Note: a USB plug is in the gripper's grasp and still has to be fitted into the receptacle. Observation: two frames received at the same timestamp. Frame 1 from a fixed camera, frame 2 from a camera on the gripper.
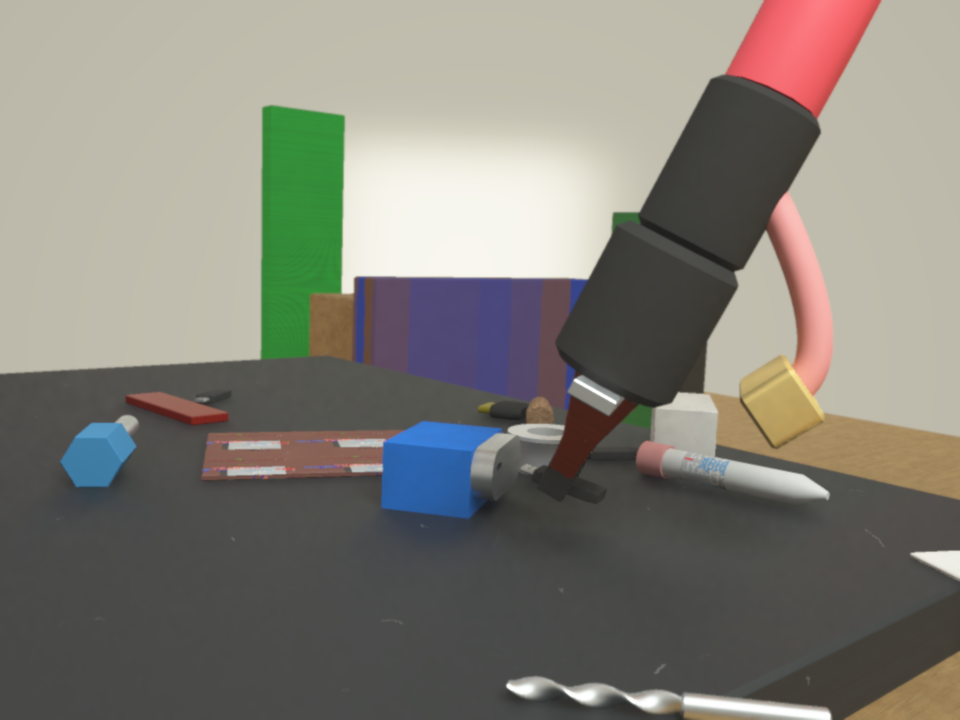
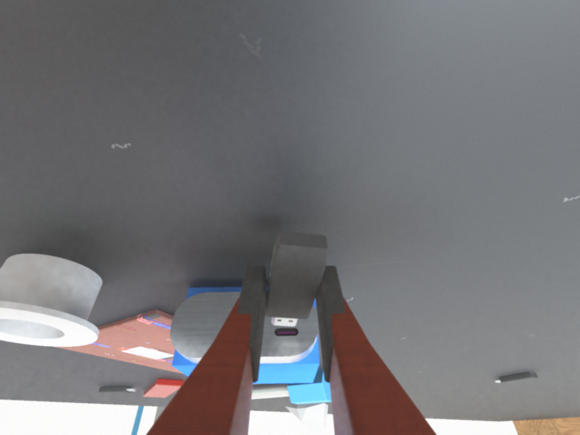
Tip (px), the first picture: x=523, y=467
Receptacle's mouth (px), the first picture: x=499, y=466
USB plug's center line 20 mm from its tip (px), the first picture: x=563, y=482
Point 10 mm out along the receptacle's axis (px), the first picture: x=520, y=468
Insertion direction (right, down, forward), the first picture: [-0.96, -0.07, 0.27]
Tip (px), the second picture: x=283, y=322
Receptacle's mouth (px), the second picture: x=286, y=332
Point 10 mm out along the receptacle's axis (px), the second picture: x=286, y=322
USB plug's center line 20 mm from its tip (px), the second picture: x=292, y=285
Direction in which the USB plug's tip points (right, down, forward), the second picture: [-0.14, 0.76, 0.64]
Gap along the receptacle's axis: 11.0 mm
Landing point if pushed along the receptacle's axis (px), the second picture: x=284, y=333
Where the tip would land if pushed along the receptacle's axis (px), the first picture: x=499, y=465

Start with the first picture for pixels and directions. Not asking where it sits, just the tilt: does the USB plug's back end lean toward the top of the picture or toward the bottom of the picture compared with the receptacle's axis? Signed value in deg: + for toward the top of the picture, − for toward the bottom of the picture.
-14

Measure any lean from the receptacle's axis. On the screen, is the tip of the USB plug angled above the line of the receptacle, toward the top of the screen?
Yes

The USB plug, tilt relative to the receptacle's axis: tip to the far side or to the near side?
Far side

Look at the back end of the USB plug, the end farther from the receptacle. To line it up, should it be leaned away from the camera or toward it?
Away

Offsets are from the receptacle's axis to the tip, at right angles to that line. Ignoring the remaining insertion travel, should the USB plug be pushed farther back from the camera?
No.

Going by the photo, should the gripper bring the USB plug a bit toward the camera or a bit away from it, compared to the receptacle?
A bit toward the camera, 0.6 mm.
